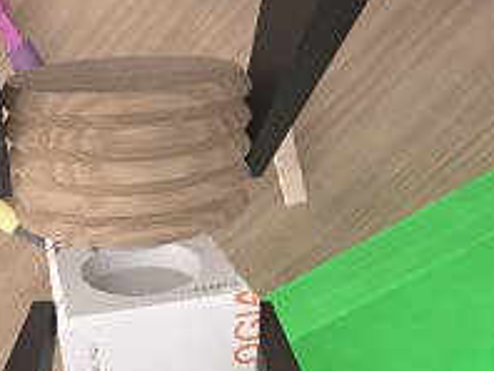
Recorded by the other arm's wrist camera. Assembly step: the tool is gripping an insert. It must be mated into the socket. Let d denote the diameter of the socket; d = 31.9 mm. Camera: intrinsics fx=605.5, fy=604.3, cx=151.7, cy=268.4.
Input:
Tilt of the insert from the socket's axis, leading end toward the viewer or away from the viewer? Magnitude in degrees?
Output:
0 deg
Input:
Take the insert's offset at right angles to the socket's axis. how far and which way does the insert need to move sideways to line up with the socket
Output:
1.1 mm right
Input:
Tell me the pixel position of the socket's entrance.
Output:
(140, 266)
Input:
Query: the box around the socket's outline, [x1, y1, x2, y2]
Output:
[80, 241, 200, 296]
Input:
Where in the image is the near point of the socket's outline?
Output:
(143, 295)
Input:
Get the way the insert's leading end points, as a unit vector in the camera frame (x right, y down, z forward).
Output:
[0.05, 0.89, 0.44]
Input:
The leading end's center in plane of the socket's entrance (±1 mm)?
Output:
No
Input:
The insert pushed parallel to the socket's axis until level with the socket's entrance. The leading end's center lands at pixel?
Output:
(136, 268)
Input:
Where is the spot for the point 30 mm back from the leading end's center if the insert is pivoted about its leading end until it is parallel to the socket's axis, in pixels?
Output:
(126, 110)
